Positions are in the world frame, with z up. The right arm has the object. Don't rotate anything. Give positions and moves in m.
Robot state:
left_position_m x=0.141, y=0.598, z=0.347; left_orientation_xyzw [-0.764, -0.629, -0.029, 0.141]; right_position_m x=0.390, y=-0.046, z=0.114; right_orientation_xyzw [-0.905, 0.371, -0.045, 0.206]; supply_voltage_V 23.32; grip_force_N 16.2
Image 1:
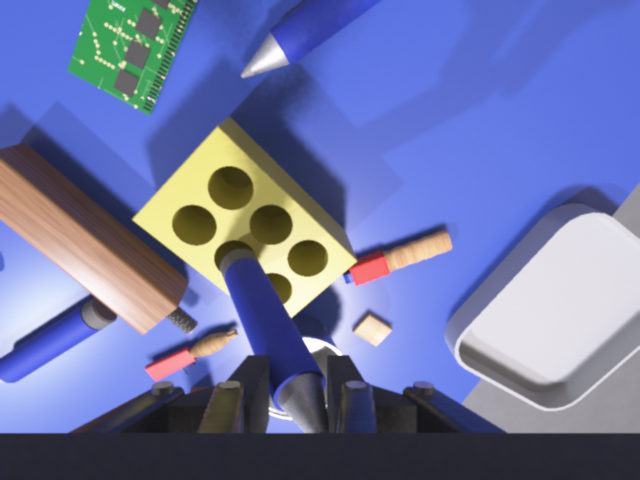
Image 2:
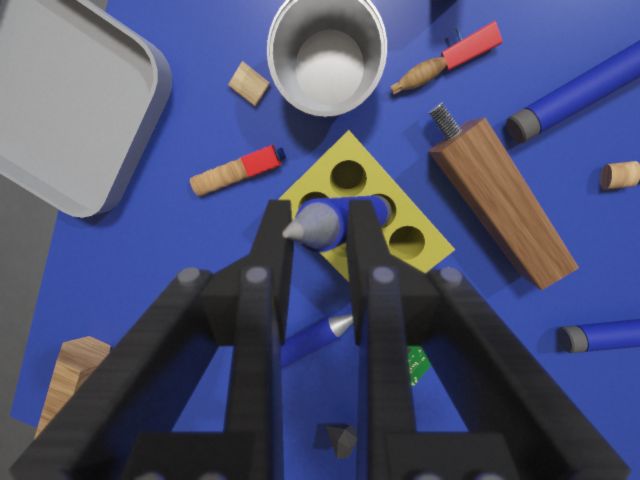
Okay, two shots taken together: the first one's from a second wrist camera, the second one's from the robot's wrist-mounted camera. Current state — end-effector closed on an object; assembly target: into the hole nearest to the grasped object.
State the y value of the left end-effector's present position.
0.598
